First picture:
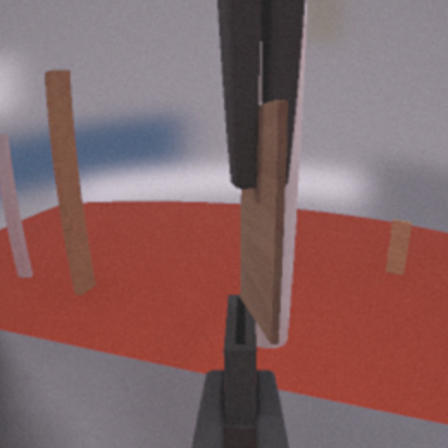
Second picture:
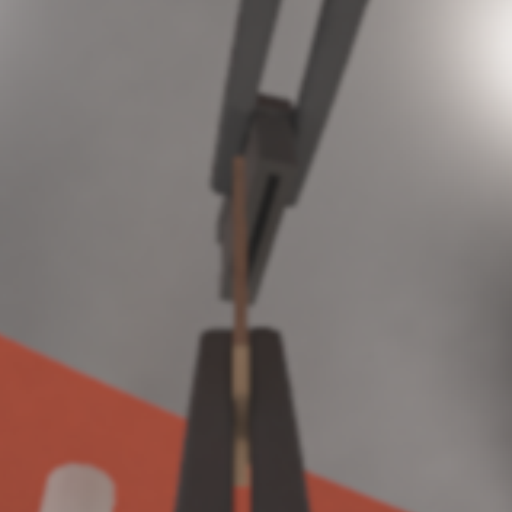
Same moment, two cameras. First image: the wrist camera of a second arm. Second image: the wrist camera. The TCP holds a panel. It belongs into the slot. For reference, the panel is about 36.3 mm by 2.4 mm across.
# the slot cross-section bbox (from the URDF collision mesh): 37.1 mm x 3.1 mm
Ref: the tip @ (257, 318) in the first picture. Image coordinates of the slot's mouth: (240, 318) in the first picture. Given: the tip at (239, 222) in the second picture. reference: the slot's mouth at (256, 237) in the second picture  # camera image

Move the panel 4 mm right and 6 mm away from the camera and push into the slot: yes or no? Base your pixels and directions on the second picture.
No. Roll the panel 14° clockwise, as seen from its rear end. Then make that move, and slide it straight in.
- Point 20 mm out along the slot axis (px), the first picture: (240, 261)
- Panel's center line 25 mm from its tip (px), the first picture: (259, 243)
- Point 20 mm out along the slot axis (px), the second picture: (258, 285)
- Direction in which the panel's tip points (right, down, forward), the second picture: [0.01, -0.63, 0.78]
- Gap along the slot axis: 2 mm
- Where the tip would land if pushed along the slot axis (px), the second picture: (239, 218)
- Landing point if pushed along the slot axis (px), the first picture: (257, 324)
